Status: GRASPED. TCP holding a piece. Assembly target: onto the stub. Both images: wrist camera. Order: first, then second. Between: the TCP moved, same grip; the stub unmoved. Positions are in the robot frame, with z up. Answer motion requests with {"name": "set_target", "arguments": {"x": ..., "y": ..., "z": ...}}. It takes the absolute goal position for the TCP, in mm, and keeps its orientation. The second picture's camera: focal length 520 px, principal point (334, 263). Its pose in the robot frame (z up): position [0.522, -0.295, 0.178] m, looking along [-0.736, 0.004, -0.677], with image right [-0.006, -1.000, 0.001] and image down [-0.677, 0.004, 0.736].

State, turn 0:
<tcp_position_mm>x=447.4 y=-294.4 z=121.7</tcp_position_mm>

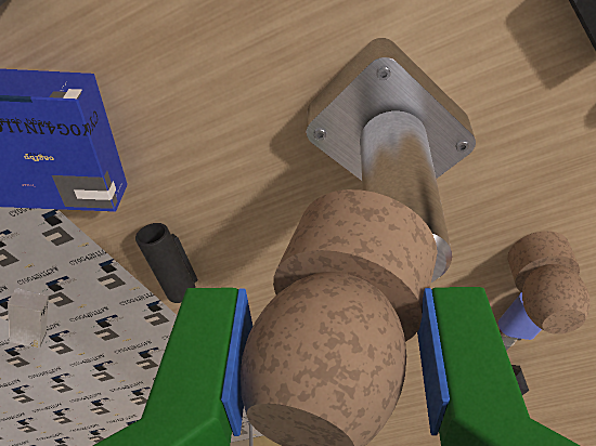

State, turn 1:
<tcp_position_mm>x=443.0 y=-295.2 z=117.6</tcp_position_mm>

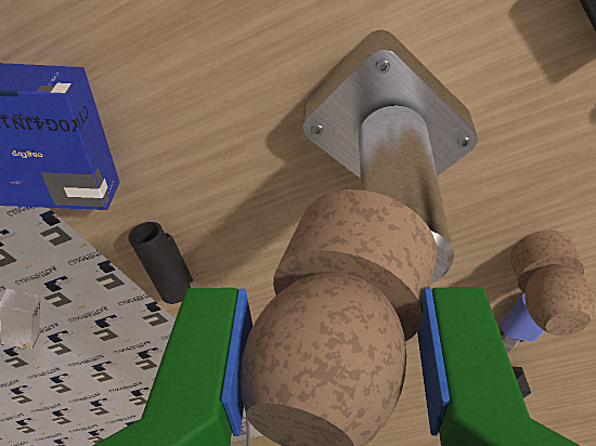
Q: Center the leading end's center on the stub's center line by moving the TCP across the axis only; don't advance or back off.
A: {"name": "set_target", "arguments": {"x": 414.8, "y": -309.1, "z": 117.6}}
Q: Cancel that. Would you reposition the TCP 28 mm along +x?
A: {"name": "set_target", "arguments": {"x": 471.0, "y": -295.2, "z": 117.6}}
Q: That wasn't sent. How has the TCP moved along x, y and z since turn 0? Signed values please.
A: x=-4.4 y=-0.8 z=-4.1
